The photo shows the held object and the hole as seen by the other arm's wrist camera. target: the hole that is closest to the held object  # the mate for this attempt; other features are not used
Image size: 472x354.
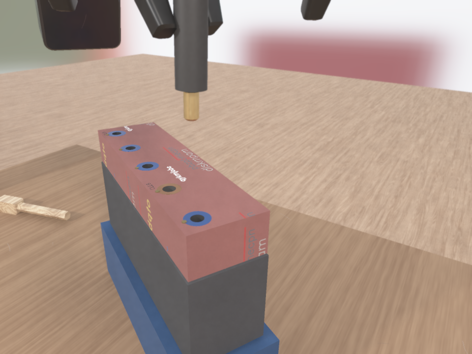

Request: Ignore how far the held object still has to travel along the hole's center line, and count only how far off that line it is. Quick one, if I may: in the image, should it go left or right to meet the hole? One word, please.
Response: right
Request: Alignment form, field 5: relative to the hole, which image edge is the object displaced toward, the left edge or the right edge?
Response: Left edge
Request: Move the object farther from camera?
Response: No
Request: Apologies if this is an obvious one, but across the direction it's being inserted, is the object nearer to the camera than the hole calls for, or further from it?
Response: further
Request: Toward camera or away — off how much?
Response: 2.6 mm away from the camera.
